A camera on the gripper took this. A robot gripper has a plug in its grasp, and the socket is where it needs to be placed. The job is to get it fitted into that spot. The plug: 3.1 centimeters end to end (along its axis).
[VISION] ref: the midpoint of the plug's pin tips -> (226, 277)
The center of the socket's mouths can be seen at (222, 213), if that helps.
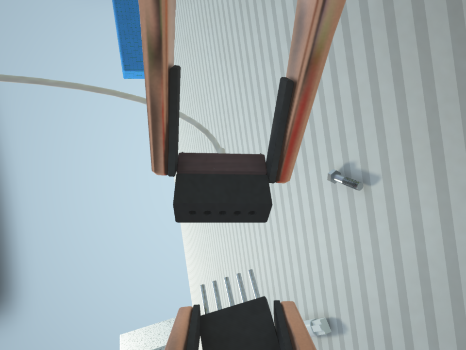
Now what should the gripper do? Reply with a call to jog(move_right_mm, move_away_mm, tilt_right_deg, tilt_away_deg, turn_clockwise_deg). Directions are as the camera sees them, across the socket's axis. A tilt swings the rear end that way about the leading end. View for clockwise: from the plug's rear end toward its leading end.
jog(-0.7, -31.7, -11, -4, 17)
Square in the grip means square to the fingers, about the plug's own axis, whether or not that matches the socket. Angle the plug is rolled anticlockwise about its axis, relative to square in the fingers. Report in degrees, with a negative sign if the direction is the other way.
11.2
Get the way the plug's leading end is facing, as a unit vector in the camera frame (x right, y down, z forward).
[-0.23, -0.79, 0.57]
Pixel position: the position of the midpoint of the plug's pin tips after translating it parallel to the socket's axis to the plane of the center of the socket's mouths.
(225, 253)
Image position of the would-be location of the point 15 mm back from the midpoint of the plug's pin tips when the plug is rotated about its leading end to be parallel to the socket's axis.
(227, 318)
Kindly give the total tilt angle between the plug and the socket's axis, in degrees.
11.7
